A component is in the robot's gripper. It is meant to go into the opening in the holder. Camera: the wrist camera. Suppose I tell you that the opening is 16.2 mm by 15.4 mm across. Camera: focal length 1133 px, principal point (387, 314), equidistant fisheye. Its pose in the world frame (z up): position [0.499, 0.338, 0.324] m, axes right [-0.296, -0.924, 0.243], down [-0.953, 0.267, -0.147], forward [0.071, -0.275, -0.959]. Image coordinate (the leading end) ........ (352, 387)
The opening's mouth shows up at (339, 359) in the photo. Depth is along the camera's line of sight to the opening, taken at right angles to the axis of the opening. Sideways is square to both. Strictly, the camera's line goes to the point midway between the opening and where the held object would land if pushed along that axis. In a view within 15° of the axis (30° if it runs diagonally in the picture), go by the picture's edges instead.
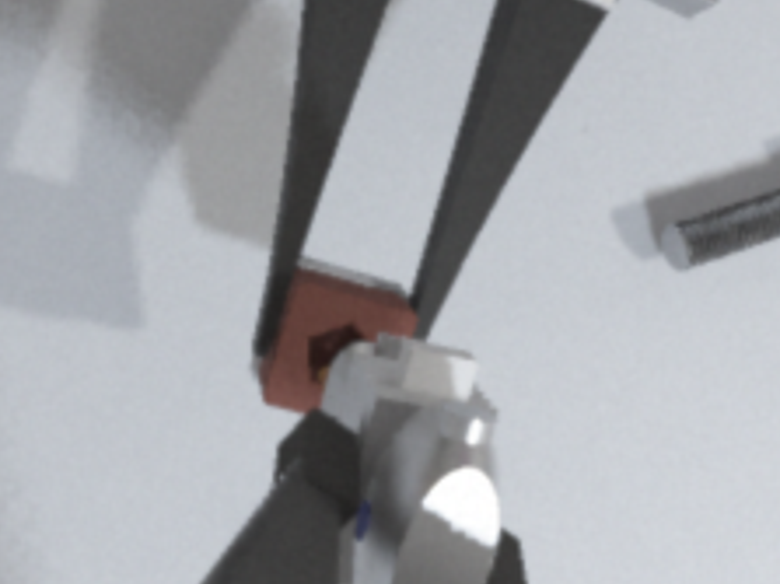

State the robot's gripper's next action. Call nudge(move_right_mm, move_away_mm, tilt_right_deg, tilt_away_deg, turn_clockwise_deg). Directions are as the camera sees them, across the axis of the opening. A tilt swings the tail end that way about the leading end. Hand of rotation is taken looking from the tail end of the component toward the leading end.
nudge(-0.2, -0.2, -1, 1, 3)

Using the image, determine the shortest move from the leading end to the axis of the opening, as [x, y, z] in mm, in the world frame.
[0.2, 0.2, 0.0]

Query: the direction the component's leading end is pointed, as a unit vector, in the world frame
[0.34, -0.17, -0.93]

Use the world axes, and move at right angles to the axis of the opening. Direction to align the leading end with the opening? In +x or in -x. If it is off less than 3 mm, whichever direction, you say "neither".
neither

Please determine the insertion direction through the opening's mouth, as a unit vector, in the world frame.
[0.36, -0.18, -0.91]
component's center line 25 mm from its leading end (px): (371, 426)
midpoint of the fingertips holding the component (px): (402, 496)
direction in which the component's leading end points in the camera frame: [-0.17, -0.23, 0.96]
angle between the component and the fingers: 16°
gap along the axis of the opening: 19 mm
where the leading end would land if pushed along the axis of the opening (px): (340, 360)
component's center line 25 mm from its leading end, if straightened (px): (370, 430)
